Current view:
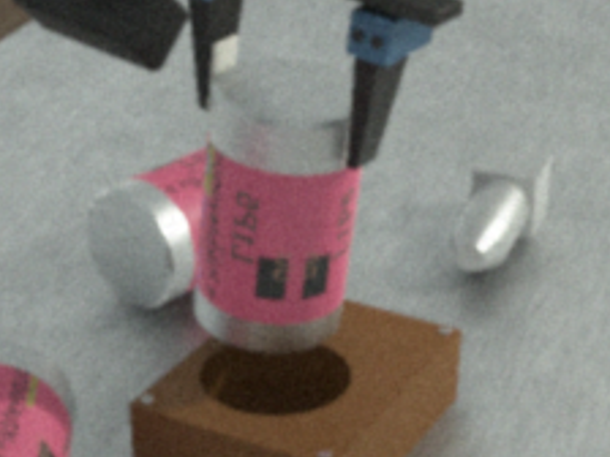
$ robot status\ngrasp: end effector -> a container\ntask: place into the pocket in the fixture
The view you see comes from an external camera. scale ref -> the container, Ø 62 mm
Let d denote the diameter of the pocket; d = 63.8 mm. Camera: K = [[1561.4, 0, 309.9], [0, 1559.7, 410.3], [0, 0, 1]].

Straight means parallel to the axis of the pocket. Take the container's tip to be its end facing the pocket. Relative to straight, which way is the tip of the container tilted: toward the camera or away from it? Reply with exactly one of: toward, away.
away
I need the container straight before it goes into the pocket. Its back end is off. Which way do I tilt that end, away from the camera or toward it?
Away from the camera.
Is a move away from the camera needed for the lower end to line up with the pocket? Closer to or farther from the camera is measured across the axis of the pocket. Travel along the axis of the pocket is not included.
No
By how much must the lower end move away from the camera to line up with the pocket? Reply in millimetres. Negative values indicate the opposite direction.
-24.2
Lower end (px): (266, 315)
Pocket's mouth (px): (275, 374)
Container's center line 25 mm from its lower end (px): (272, 264)
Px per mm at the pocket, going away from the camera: 1.2
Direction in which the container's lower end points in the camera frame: [-0.11, 0.80, 0.58]
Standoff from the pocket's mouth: 14.9 mm
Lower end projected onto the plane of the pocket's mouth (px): (267, 345)
